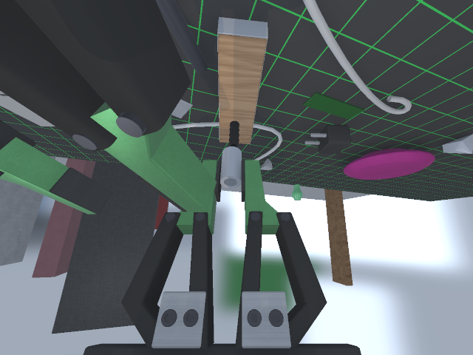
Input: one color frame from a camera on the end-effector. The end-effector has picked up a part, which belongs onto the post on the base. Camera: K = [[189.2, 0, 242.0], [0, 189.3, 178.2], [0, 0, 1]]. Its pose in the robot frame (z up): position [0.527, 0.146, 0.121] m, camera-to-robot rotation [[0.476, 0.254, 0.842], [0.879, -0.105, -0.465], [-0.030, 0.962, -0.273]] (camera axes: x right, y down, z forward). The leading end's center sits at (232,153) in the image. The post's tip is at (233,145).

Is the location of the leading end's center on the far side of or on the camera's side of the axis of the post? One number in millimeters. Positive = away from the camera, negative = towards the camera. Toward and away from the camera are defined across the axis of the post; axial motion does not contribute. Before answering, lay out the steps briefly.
Leading end at (232,153), post at (233,145)
Gap along the axis ≈ 11.7 mm
Pushed straight on, it lands at (232,141)
Its miss has a component of 4.2 px towards the camera
Scale that way ≈ 0.98 px/mm
Offset = 4.2 / 0.98 = 4.3 mm
=> -4.3
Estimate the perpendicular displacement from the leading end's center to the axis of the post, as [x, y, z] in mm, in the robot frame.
[4.0, -1.3, 1.5]
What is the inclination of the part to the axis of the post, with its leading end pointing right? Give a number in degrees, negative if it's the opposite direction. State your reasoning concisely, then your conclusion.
Leading end at (232,153)
20 mm back along its center line: (231,175)
If it were straight, that would be at (231,175)
The difference has a component of 0.0 px right
At about 1.56 px/mm, that's 0.0 / 1.56 = 0.0 mm
Its tail end leans asin(0.0 / 20) = 0° that way
=> 0
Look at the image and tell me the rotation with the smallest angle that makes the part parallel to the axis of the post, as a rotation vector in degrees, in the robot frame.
[0, 0, 0]
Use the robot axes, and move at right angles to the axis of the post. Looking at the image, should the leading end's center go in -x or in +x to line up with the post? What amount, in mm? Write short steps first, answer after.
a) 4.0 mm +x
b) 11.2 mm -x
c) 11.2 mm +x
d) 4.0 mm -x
Move right ≈ 1.0 mm, along [0.53, 0.85, -0.01]
Move away from the camera ≈ 4.3 mm, along [0.80, -0.50, 0.34]
x: 1.0 × 0.53 + 4.3 × 0.8 = 4.0 mm
=> a
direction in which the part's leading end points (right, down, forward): [0.00, -0.81, 0.58]
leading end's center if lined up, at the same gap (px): (233,157)
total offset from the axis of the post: 4.4 mm
